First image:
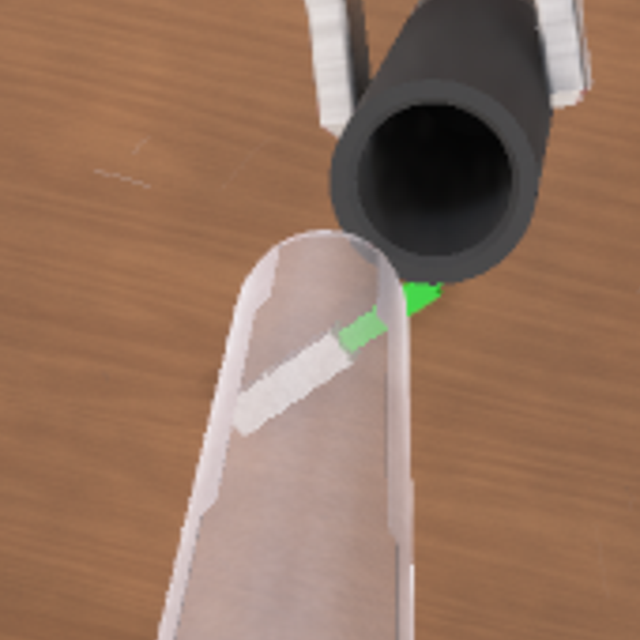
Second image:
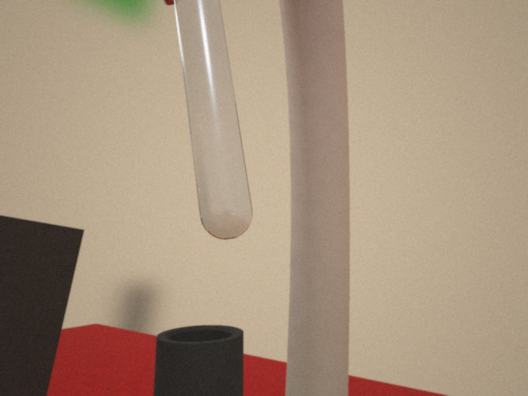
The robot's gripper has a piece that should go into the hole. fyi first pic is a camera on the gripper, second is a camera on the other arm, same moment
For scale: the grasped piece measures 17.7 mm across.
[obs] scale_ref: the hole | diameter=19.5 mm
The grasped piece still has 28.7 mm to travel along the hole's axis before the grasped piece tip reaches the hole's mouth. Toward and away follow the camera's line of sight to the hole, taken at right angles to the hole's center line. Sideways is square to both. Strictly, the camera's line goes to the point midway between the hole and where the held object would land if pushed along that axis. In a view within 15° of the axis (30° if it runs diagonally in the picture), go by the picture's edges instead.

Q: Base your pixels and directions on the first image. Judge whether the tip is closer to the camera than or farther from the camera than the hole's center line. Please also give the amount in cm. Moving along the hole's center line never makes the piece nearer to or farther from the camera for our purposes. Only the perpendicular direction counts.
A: 0.53 cm farther

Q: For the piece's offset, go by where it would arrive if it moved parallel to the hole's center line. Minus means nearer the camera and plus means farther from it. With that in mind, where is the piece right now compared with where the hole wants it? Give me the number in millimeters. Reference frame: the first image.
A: +5.3 mm

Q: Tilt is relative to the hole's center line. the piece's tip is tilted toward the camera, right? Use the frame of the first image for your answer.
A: no

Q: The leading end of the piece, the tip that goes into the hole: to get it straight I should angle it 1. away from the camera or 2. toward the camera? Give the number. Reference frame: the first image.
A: 2

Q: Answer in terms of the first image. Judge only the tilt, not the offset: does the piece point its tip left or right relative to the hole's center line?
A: left

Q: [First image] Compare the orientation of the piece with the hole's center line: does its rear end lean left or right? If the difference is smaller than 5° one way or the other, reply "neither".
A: right
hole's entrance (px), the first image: (433, 182)
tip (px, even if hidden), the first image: (324, 289)
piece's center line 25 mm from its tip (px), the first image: (314, 384)
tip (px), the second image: (230, 238)
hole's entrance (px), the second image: (201, 333)
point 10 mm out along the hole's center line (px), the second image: (202, 299)
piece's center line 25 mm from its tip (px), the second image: (220, 167)
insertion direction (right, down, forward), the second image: [0.01, 0.98, -0.20]
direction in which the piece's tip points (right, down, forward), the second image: [0.16, 0.97, -0.20]
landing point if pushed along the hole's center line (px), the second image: (229, 332)
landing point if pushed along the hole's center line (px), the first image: (367, 199)
